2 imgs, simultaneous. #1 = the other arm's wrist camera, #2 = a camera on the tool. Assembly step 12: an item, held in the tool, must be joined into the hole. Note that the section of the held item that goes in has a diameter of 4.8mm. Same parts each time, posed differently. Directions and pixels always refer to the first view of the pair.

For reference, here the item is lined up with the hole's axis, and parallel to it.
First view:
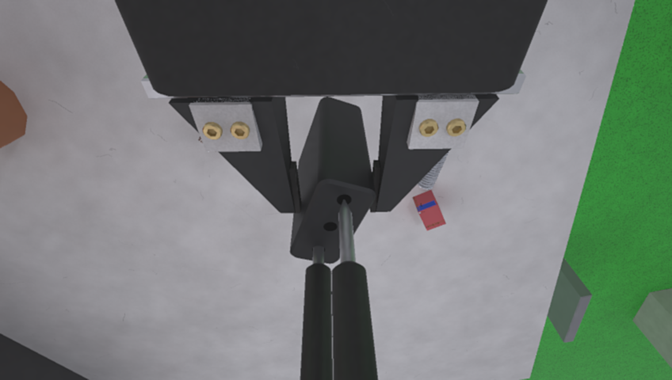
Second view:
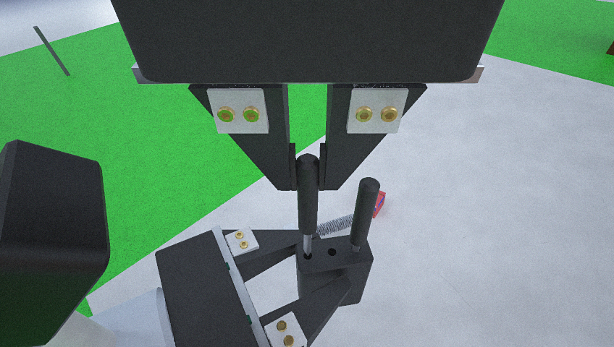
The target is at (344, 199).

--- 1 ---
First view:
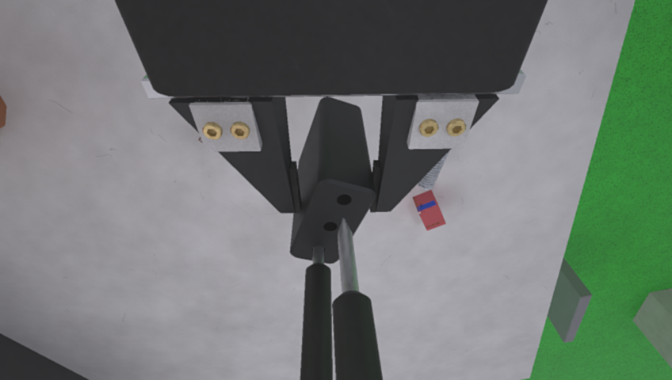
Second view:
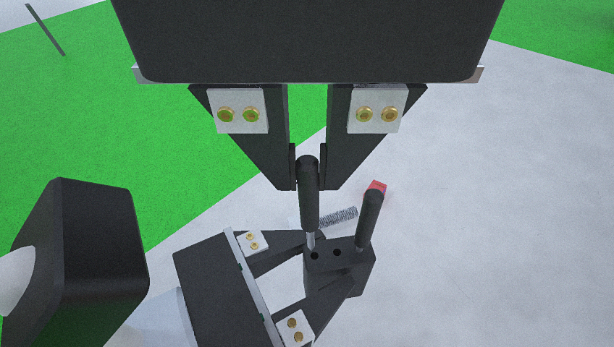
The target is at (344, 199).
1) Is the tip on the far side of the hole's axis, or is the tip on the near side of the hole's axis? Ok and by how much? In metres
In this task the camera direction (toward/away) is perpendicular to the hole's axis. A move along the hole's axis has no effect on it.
near side, 0.0030 m

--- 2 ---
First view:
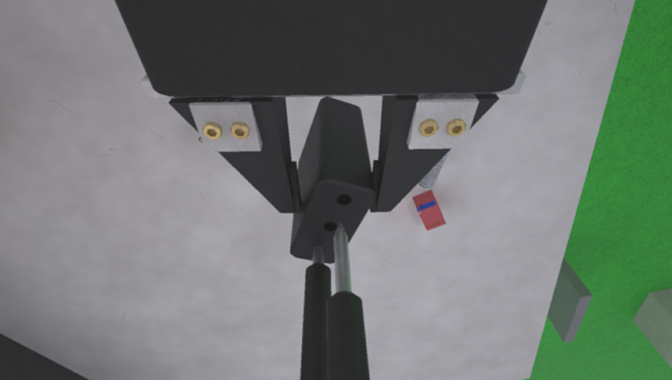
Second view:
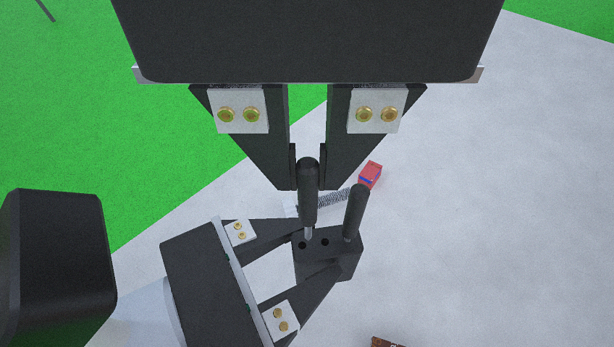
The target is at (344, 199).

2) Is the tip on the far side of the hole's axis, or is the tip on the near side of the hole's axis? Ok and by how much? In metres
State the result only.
far side, 0.0035 m

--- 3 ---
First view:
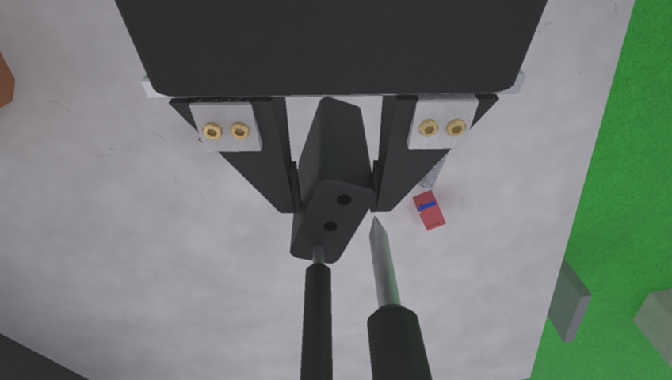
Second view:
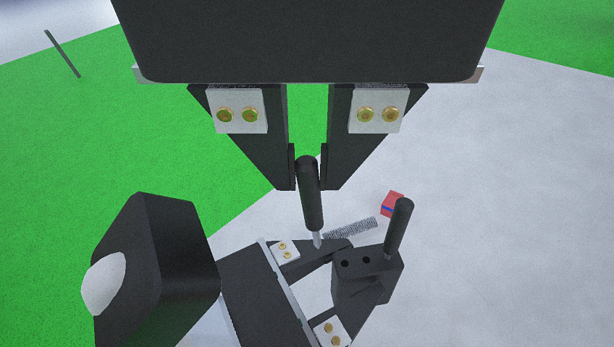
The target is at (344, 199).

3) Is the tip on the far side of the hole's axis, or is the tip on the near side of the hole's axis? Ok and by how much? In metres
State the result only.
near side, 0.0162 m
